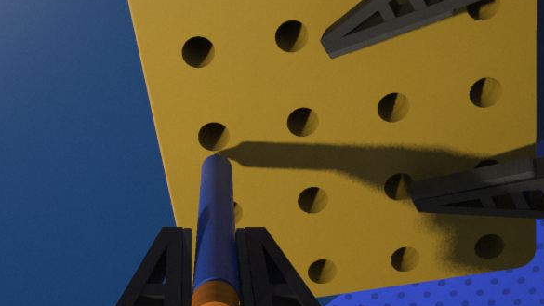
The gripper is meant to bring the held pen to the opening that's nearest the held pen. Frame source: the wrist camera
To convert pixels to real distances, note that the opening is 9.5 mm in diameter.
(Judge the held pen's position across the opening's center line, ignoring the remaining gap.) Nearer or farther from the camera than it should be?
farther
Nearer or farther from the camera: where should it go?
nearer
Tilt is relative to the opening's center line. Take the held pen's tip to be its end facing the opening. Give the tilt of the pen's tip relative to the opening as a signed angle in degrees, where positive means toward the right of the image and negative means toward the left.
+2°
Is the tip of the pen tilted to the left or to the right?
The tip is tilted to the right.
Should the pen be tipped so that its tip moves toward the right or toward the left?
Its tip should move toward the left.
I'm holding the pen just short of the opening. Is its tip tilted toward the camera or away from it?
Away from the camera.
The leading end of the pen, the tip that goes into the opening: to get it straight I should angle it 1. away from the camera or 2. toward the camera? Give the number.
2
